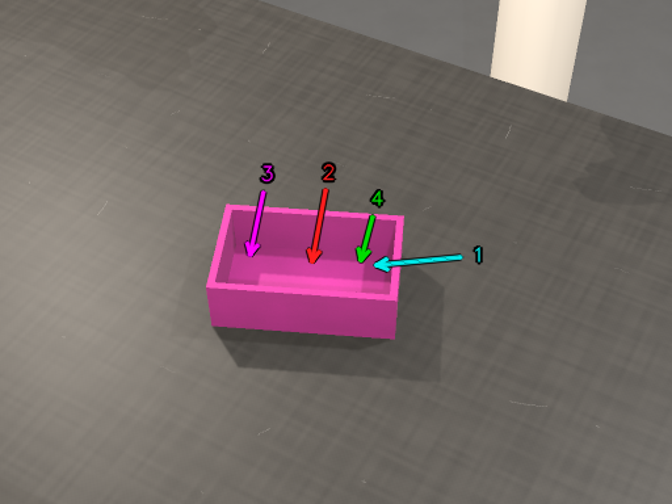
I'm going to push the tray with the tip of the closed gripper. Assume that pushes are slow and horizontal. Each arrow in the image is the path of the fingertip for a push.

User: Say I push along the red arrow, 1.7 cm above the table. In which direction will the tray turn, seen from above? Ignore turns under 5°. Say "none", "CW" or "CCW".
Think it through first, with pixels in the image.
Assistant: The push goes from (325, 190) to (312, 261).
In the image, it goes mostly down.
The center of mass is at (309, 275). Projected to the push's height, it's at (308, 269).
The push's line passes through the center of mass.
Pushing down, through the center of mass, slides it with almost no turn.
Answer: none
